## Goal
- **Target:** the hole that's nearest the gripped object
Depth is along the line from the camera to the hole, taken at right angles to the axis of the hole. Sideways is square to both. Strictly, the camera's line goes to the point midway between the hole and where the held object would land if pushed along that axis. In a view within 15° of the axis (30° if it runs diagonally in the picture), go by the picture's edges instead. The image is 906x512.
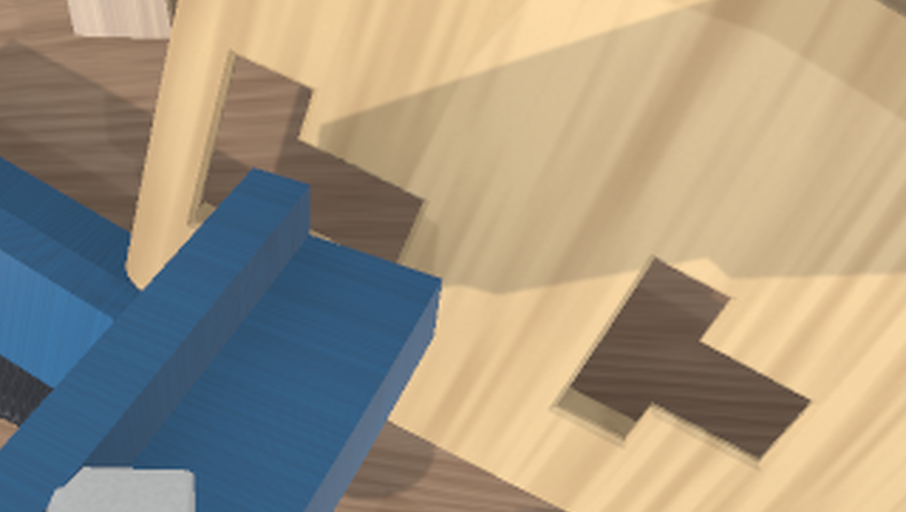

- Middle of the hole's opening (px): (306, 192)
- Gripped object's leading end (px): (344, 276)
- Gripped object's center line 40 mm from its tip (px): (219, 452)
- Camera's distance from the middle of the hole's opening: 16.5 cm
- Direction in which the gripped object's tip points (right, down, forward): [0.49, -0.58, 0.65]
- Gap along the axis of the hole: 8 mm
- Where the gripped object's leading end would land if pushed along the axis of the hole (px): (362, 247)
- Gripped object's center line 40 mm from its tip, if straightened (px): (232, 444)
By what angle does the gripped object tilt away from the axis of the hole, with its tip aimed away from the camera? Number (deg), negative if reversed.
-4.9
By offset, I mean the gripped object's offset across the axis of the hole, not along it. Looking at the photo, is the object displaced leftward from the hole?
No
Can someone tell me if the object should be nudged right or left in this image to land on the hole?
It should be nudged left.
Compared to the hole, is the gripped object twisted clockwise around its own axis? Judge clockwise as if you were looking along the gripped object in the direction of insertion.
No
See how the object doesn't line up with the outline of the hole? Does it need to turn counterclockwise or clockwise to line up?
clockwise
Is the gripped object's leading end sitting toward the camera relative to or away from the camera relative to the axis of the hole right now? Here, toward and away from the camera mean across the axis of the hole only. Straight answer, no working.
Away
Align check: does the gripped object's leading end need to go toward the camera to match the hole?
Yes
